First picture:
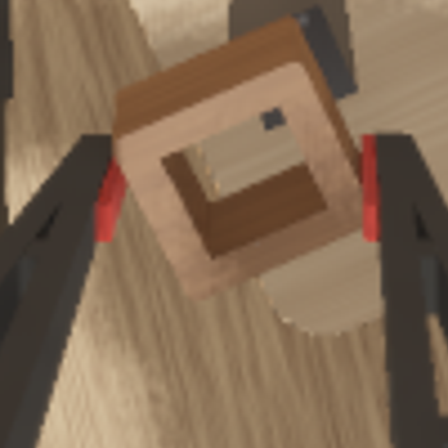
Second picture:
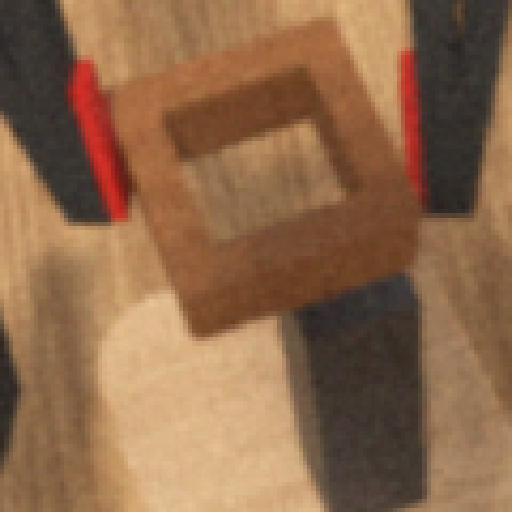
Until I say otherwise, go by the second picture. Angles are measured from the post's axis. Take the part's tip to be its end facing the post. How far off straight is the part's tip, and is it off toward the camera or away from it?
7°, away from the camera
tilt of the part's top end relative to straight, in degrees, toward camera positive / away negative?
+7°
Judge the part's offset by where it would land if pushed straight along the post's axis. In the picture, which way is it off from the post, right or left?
left
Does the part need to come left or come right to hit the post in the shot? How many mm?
Right, 6 mm
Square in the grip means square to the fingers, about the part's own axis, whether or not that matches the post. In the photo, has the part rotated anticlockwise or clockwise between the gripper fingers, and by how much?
It has rotated 23° anticlockwise between the fingers.
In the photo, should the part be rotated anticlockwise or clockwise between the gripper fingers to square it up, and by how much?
It should be rotated 23° clockwise between the fingers.
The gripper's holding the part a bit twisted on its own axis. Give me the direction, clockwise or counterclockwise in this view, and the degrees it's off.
Counterclockwise, 23°
